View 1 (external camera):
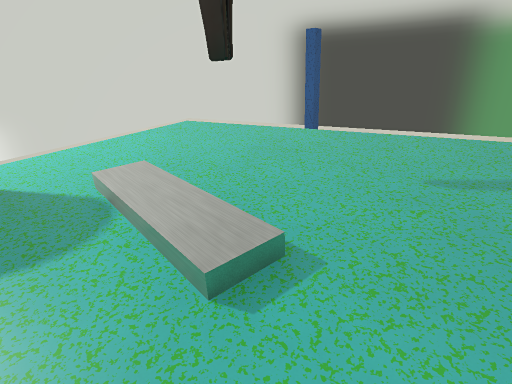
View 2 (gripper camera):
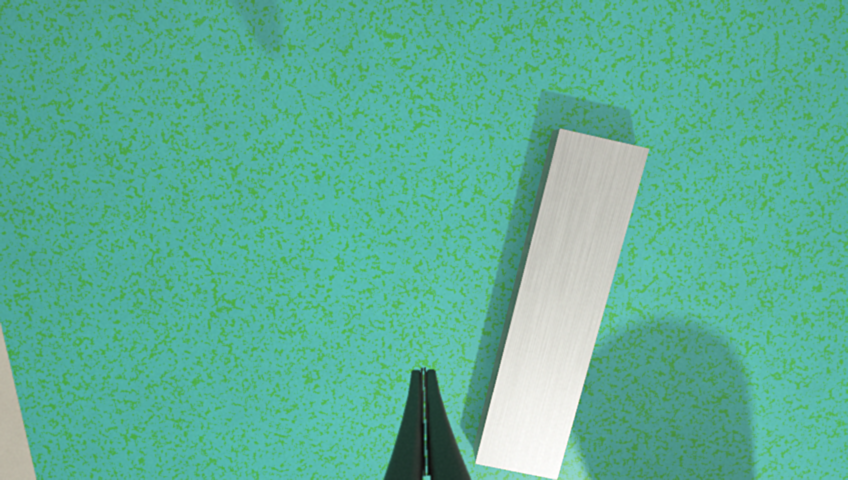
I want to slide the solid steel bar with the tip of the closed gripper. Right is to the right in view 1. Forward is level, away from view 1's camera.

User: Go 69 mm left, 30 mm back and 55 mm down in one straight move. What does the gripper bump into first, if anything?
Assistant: Nothing
